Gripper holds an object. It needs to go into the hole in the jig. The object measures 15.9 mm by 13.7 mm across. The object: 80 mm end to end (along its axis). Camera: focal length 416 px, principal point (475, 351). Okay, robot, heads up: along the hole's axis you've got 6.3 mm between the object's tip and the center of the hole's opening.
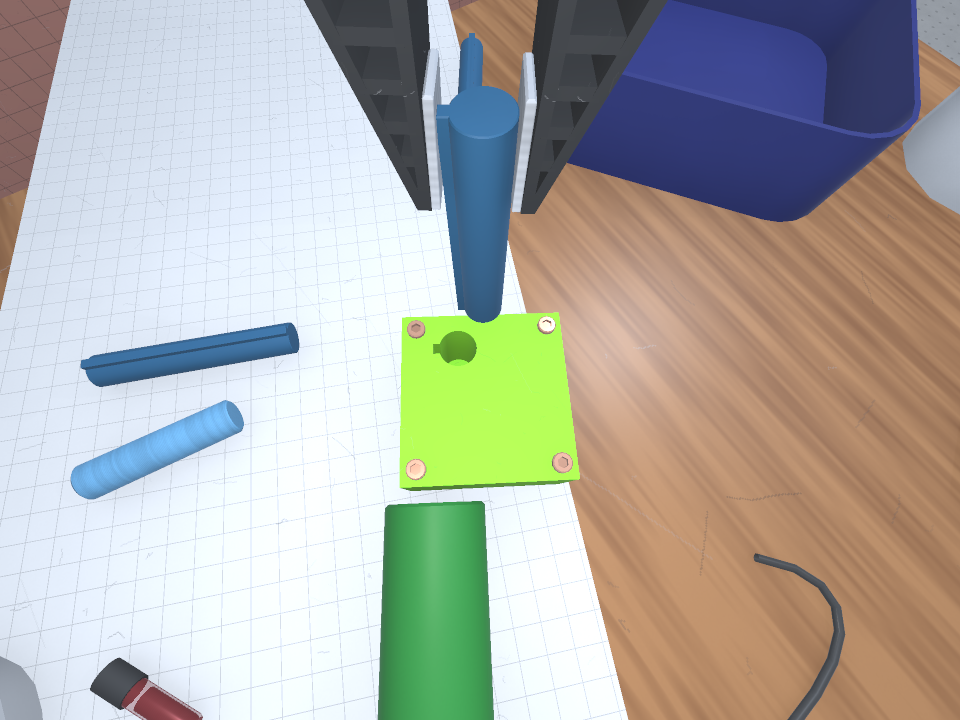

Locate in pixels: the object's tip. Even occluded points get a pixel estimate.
(482, 306)
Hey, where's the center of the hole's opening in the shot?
(457, 348)
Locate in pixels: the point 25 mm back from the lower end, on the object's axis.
(483, 269)
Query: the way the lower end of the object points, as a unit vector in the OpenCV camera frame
[0.02, 0.36, 0.93]
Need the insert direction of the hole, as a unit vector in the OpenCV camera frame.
[-0.03, 0.35, 0.94]
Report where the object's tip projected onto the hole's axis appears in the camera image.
(457, 341)
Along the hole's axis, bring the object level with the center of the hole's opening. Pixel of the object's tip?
(482, 313)
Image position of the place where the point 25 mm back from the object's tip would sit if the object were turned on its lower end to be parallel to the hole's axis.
(486, 270)
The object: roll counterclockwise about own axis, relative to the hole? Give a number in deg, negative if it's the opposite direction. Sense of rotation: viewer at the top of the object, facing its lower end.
-4
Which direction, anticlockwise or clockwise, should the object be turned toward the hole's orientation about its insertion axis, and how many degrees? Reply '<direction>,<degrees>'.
anticlockwise,4
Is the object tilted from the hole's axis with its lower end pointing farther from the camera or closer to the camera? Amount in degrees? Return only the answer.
1° closer
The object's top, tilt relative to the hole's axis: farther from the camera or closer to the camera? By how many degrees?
1° farther
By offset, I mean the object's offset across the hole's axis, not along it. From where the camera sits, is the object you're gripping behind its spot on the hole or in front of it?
Behind
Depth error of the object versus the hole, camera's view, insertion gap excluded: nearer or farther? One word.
farther
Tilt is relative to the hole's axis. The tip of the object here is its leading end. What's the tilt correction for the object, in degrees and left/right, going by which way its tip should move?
3° left
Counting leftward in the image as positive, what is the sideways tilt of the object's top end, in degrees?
3°
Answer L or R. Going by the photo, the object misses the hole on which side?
R
